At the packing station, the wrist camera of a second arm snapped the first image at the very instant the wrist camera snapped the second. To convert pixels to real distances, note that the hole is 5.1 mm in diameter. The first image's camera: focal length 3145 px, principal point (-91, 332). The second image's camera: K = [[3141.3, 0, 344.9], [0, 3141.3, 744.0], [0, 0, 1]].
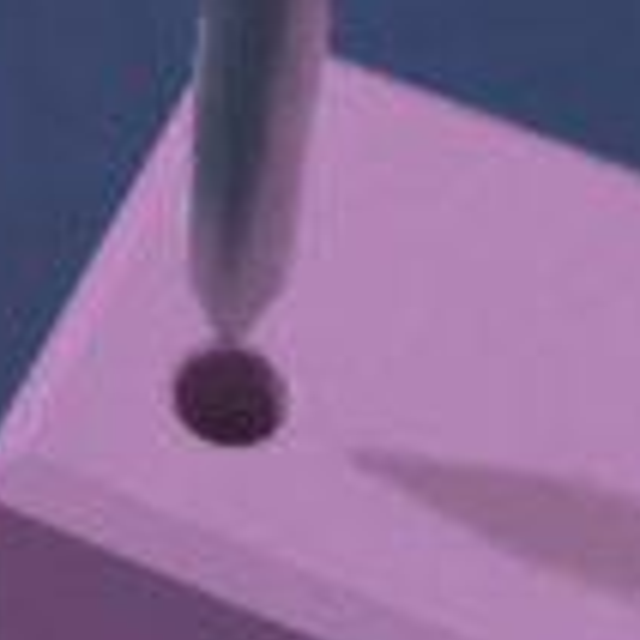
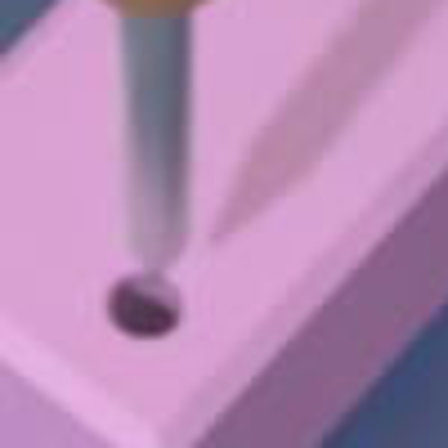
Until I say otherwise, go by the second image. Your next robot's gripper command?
Shift the held component 0.7 mm to the left and 0.9 mm away from the viewer. Then guide it straight in.
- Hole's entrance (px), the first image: (233, 393)
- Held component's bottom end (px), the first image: (227, 348)
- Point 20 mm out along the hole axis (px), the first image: (275, 125)
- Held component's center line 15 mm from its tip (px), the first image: (250, 141)
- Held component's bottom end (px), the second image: (157, 278)
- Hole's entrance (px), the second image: (146, 302)
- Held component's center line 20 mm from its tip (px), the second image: (155, 127)
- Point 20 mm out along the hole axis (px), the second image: (145, 152)
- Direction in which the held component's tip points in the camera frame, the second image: [-0.05, 0.31, 0.95]
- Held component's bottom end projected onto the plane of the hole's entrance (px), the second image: (156, 314)
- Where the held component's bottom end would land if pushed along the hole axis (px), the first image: (217, 410)
